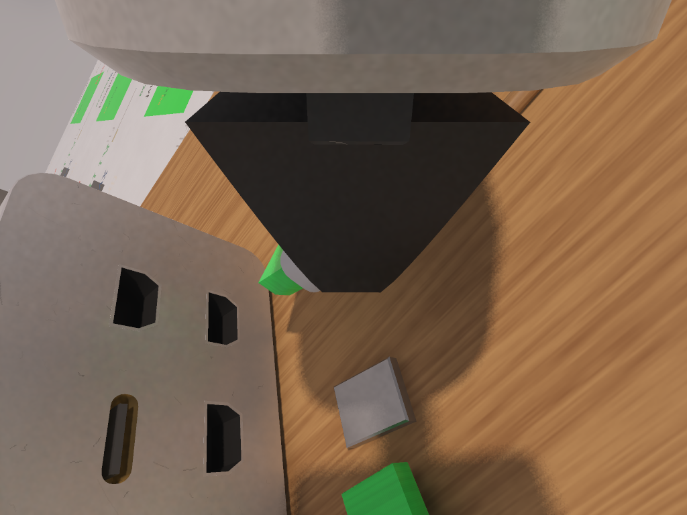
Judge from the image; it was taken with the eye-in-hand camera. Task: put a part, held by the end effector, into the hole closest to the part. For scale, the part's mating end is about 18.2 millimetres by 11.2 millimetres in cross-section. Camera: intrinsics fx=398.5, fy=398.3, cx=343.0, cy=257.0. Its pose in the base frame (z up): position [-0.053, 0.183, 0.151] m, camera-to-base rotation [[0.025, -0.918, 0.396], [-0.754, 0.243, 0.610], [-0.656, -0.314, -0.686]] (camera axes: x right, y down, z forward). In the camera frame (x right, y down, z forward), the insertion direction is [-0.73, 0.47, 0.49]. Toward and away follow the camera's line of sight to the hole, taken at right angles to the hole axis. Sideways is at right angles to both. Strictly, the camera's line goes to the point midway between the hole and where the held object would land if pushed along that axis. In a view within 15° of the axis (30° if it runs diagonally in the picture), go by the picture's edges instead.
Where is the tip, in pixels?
(282, 271)

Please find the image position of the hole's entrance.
(223, 319)

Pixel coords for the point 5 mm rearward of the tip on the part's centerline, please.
(290, 266)

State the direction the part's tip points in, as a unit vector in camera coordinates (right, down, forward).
[-0.63, 0.35, 0.70]

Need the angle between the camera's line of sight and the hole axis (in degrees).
42.3

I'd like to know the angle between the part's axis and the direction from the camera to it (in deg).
37.3

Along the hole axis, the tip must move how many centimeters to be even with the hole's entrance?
2.99 cm

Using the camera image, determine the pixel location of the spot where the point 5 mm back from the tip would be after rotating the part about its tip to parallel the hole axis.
(293, 264)

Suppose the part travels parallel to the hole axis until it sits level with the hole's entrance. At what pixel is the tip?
(228, 308)

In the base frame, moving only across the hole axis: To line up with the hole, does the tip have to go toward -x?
yes

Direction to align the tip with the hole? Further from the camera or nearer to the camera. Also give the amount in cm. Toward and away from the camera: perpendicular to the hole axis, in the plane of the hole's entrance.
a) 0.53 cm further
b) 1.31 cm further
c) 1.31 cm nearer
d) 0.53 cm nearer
d

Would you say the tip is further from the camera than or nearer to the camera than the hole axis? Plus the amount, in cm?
0.53 cm further

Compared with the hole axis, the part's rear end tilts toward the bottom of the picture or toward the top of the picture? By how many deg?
1.7° down

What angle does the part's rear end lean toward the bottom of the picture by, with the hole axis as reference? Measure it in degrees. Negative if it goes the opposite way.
1.7

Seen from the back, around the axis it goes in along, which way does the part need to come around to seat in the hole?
Counterclockwise

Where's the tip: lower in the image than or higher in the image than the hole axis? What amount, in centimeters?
0.21 cm higher

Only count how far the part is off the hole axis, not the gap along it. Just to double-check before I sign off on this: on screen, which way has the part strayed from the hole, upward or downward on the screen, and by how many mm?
Upward, 2.1 mm

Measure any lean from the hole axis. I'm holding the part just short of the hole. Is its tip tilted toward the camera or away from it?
Away from the camera.

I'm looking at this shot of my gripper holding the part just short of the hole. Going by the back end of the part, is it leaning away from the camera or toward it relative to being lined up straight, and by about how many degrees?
Toward the camera, 15.3°

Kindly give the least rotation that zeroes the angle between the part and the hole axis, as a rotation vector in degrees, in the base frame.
[10, 3, 11]

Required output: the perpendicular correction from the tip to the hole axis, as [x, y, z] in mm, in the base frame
[-4.9, -1.3, 2.6]
